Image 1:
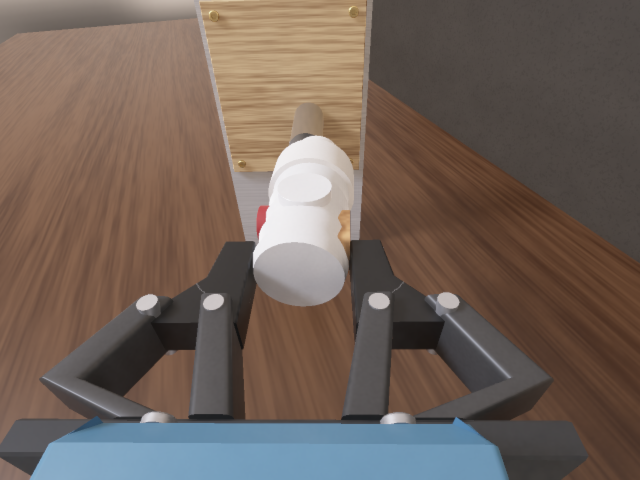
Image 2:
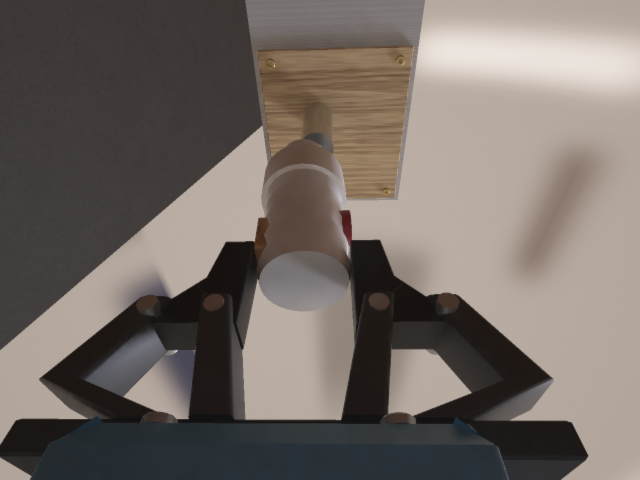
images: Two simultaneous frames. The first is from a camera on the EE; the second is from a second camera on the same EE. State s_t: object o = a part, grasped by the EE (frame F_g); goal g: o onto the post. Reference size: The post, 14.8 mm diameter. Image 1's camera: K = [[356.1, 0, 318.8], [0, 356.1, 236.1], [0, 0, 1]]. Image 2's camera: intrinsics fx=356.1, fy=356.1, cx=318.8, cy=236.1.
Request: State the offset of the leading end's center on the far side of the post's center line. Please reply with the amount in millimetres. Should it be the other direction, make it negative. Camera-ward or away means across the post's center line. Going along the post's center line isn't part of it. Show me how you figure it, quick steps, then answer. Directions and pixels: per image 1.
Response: Image 1: leading end at (317, 157), post at (305, 149)
Image 2: leading end at (303, 160), post at (316, 148)
Let g be the gap along the axis, d the offset away from image 1's camera, and s the offset to the right in image 1
s ≈ 5.0 mm
In image 1 it looks 2.8 mm out along the axis: 0.45 g + 0.89 d - 0.03 s = 2.8
In image 2 it looks 4.9 mm out along the axis: 0.45 g - 0.89 d - 0.03 s = 4.9
Solving: g = 8.9 mm, d = -1.2 mm
=> -1.2

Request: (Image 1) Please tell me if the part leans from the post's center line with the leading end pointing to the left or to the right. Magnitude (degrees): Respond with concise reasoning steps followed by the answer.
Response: Leading end at (317, 157)
50 mm back along its center line: (305, 234)
If it were straight, that would be at (313, 236)
The difference has a component of 8.5 px to the left
At about 3.3 px/mm, that's 8.5 / 3.3 = 2.6 mm
Its back end leans asin(2.6 / 50) = 3° that way, so its leading end points to the right
=> 3° right
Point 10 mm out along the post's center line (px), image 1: (304, 160)
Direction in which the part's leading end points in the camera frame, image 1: [0.07, -0.64, 0.77]
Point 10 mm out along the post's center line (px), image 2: (315, 160)
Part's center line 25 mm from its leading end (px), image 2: (303, 194)
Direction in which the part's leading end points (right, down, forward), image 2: [-0.04, -0.65, 0.76]
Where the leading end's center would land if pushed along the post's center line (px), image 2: (304, 150)
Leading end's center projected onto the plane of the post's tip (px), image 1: (317, 147)

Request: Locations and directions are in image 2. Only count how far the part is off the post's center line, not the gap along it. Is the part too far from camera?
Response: Yes

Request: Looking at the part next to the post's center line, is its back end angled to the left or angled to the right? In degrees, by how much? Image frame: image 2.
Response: 3° right

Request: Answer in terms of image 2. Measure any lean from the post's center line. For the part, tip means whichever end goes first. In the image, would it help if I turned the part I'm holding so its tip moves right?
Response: Yes
